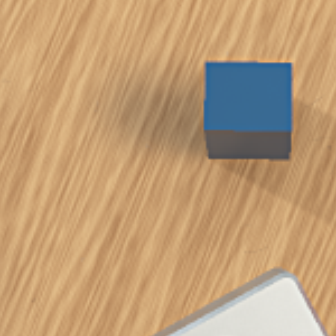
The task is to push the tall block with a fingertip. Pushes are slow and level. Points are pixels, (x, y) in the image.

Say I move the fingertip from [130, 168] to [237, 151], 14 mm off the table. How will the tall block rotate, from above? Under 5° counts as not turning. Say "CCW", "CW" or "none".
CCW
